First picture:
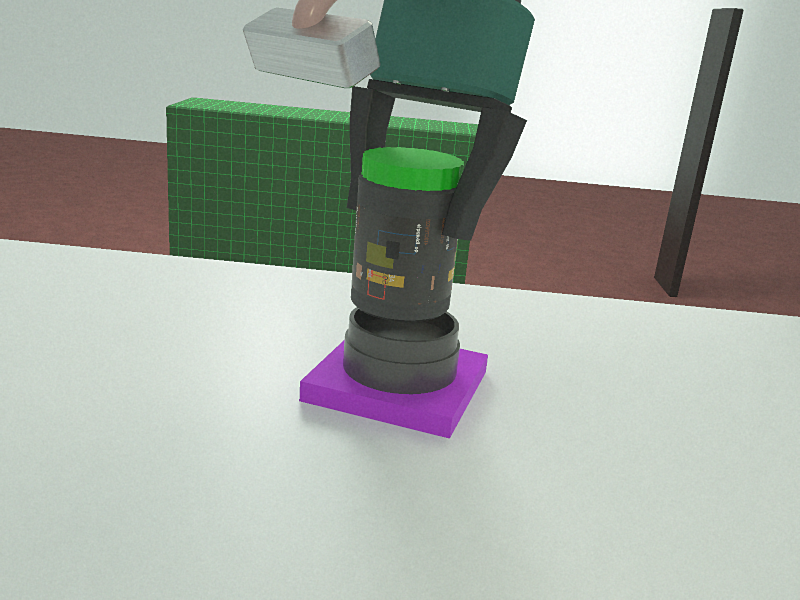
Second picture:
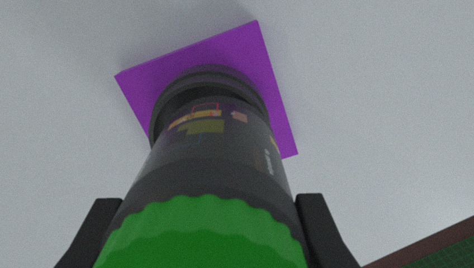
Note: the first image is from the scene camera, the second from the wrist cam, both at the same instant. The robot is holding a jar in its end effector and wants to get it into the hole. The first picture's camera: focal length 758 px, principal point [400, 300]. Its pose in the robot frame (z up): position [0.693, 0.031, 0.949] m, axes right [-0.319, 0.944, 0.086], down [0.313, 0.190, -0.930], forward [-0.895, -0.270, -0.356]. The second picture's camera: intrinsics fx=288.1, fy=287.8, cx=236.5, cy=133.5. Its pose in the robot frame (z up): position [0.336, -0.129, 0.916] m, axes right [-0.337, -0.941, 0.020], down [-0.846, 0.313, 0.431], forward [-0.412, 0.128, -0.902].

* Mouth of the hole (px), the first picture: [404, 319]
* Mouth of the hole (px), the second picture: [209, 140]
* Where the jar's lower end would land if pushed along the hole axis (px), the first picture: [398, 316]
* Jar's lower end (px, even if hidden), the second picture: [218, 149]
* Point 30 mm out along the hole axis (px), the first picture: [408, 274]
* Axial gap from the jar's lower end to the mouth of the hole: 9 mm

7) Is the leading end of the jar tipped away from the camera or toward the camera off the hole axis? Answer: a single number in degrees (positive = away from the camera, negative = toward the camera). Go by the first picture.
1
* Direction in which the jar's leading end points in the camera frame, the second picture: [-0.01, -0.42, 0.91]
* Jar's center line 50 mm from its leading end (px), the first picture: [407, 226]
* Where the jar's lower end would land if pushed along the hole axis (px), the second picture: [219, 142]
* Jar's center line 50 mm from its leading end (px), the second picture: [212, 210]

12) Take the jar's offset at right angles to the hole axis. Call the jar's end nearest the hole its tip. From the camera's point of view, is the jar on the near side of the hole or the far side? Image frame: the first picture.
The far side.

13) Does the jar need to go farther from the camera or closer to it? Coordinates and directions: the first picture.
Closer to the camera, by 4 mm.
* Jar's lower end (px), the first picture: [400, 303]
